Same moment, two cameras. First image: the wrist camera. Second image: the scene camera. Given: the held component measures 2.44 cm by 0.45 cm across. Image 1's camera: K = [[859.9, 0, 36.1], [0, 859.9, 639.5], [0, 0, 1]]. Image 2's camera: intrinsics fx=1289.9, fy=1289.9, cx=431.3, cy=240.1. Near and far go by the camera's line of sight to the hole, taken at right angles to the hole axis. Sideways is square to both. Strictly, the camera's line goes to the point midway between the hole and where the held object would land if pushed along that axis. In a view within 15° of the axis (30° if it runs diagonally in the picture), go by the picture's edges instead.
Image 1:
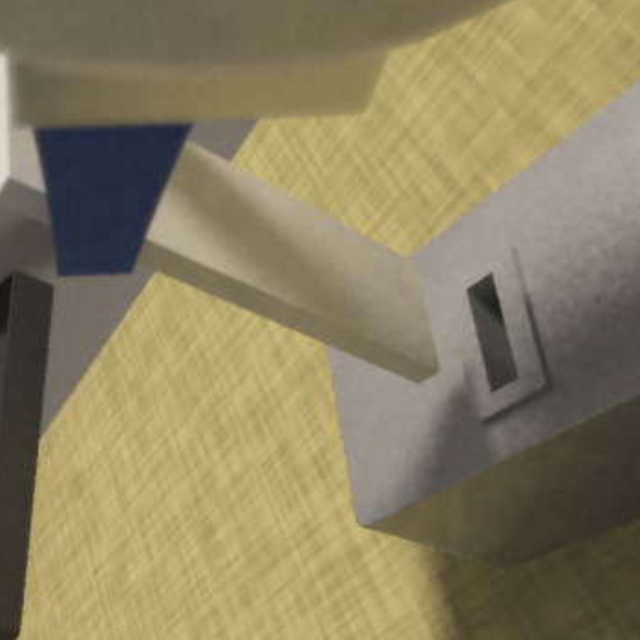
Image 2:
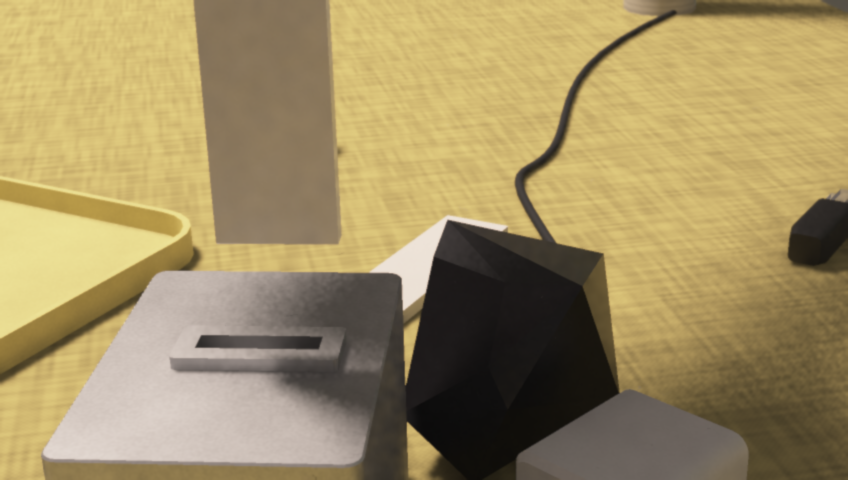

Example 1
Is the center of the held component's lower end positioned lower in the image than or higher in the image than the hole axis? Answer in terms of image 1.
lower
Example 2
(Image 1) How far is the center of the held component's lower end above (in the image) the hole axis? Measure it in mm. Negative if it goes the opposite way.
-4.2
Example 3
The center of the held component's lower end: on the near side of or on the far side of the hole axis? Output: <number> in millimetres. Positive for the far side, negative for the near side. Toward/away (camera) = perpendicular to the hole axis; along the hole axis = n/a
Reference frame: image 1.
-4.3
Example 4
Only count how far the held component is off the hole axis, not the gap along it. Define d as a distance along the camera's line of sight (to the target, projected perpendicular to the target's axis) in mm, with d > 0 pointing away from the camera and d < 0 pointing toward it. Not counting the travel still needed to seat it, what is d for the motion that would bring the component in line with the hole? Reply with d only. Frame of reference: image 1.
4.3
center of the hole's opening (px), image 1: (491, 332)
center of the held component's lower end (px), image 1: (418, 323)
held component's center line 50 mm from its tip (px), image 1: (217, 225)
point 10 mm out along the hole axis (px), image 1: (460, 316)
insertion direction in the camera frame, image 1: [0.86, 0.13, 0.49]
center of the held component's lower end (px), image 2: (279, 240)
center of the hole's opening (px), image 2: (259, 342)
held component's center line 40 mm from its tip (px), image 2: (264, 42)
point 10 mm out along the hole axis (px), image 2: (255, 298)
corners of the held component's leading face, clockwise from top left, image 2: (220, 235), (341, 236), (338, 245), (215, 244)
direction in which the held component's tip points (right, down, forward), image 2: [0.02, 0.92, 0.39]
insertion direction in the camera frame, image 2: [0.02, 0.92, 0.39]
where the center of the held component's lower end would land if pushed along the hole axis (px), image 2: (286, 344)
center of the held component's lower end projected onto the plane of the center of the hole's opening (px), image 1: (493, 359)
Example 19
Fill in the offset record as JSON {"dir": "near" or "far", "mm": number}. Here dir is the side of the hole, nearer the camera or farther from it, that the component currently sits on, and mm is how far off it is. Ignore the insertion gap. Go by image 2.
{"dir": "near", "mm": 2.2}
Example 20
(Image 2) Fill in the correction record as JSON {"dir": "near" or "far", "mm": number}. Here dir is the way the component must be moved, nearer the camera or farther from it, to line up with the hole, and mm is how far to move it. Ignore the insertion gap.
{"dir": "far", "mm": 2.2}
